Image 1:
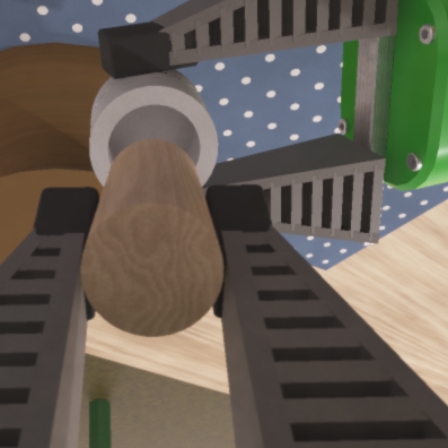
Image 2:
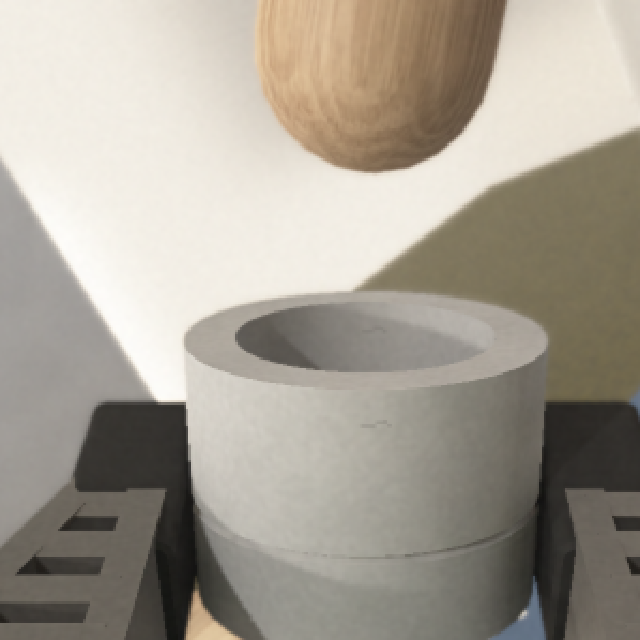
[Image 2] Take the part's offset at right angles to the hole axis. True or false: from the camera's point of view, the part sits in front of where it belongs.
False
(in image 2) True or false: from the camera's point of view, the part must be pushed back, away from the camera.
False
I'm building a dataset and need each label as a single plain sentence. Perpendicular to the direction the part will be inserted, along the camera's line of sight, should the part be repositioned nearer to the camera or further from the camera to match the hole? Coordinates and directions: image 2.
It should be repositioned nearer to the camera.
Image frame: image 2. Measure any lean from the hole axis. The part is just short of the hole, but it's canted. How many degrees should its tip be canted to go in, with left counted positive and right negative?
-10°
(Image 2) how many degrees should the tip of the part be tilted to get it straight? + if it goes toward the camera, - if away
-3°
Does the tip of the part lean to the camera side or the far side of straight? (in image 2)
It leans to the camera side, by 3°.
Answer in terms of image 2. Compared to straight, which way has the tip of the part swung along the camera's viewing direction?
Toward the camera
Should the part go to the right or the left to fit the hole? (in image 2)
It should go to the right.
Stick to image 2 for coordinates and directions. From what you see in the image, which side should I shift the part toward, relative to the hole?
The right
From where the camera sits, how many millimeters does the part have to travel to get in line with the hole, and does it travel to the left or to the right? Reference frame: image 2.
0.9 mm, to the right
